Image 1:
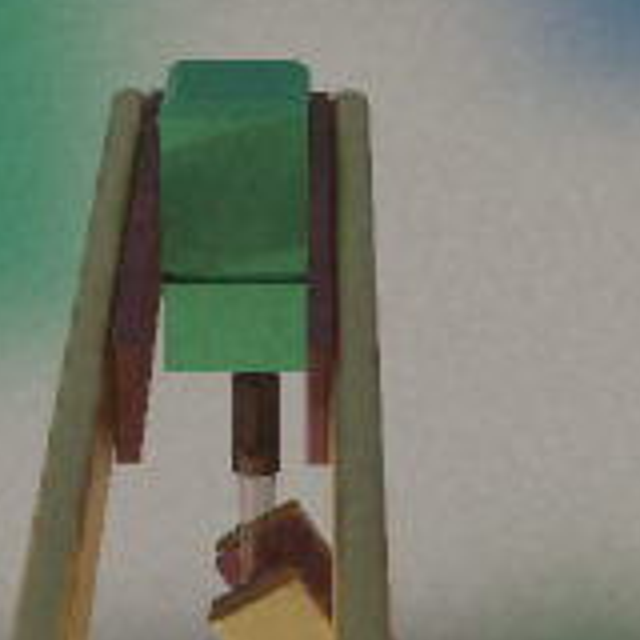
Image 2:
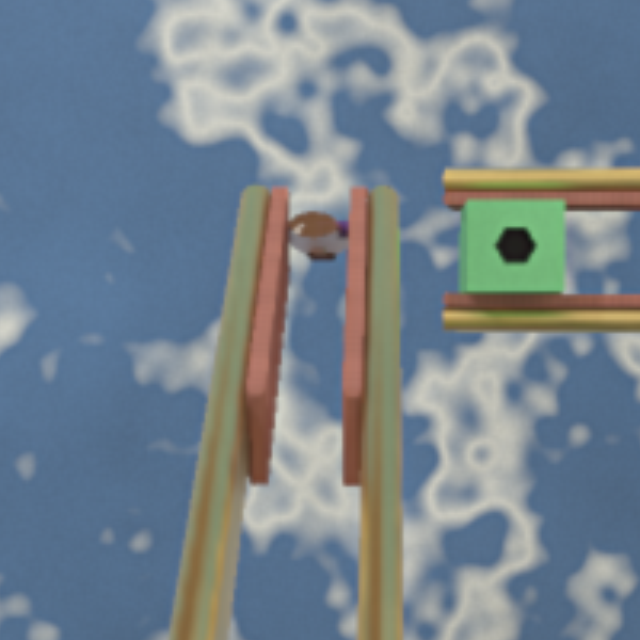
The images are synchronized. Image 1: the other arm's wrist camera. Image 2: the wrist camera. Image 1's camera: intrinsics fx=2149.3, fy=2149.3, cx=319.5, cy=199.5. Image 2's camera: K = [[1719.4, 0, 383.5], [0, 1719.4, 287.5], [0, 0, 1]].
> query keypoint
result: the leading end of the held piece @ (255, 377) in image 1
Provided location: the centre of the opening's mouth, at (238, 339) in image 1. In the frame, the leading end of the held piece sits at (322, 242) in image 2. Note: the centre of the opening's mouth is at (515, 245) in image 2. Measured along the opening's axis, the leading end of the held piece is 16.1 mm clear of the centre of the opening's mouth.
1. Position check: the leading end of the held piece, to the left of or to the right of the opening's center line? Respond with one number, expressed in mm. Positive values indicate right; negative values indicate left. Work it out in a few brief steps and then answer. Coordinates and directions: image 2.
Tip at (322, 242), opening at (515, 245)
Gap along the axis ≈ 16.1 mm
Pushed straight in, it lands at (327, 249)
Its miss has a component of 188.4 px left
Scale that way ≈ 7.56 px/mm
Offset = 188.4 / 7.56 = 24.9 mm
Final answer: -24.9
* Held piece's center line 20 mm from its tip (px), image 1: (256, 549)
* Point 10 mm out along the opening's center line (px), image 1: (239, 440)
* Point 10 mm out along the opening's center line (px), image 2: (521, 241)
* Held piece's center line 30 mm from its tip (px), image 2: (313, 225)
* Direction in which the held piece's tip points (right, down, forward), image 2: [0.00, 0.03, 1.00]
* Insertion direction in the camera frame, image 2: [0.00, 0.03, 1.00]
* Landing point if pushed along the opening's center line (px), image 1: (255, 229)
